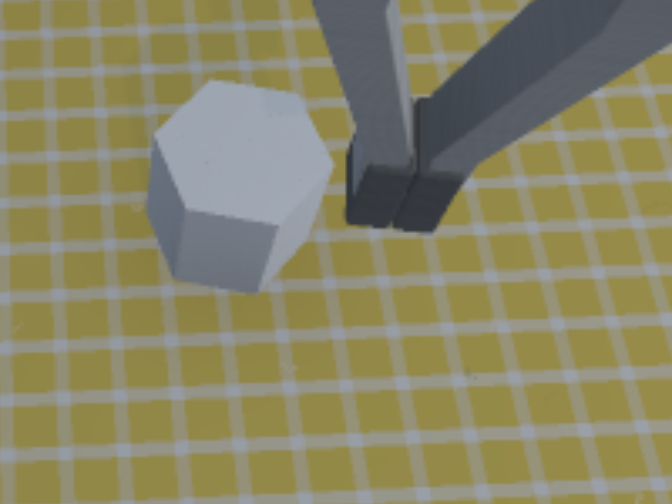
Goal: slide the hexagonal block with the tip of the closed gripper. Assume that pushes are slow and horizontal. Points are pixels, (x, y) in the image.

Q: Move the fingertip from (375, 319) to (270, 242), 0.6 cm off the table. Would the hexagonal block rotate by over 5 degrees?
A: No.
